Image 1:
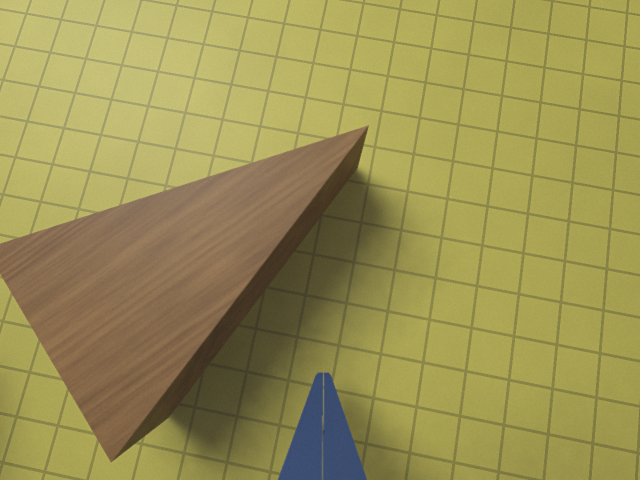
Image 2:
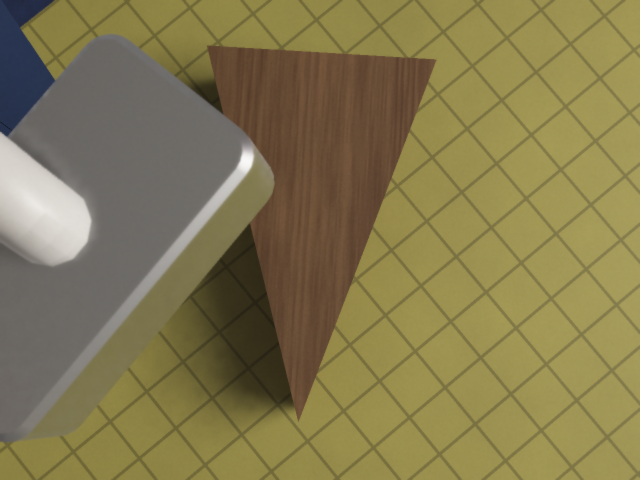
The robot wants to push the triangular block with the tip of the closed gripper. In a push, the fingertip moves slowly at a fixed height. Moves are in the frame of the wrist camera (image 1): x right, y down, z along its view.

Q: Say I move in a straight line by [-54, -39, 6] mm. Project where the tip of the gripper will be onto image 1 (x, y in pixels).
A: [182, 269]

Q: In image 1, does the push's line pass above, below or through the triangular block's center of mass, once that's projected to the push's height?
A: Through it

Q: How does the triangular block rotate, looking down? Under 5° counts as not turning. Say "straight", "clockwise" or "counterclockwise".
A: straight
